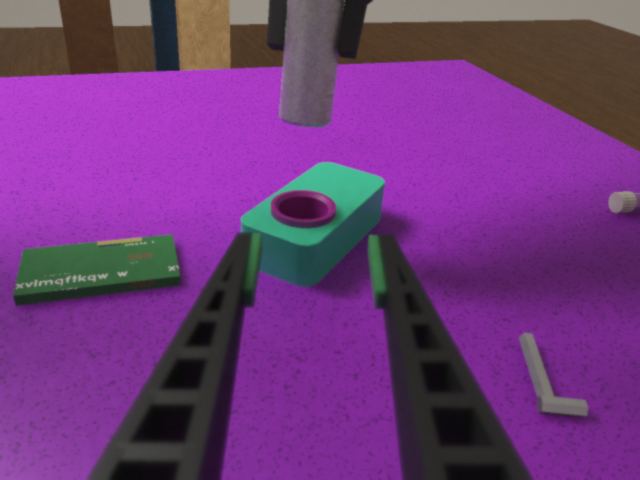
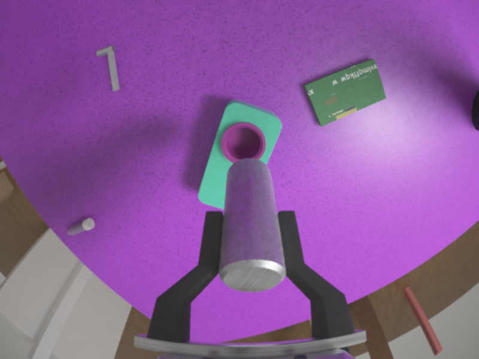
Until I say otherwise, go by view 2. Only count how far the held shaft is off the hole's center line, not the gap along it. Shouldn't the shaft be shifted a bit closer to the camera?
Yes
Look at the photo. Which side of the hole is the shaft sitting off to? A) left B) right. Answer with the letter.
B
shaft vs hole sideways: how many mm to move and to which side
2.2 mm, left
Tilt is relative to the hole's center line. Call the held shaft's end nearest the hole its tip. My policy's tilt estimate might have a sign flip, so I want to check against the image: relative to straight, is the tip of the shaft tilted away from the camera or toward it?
The tip is tilted toward the camera.
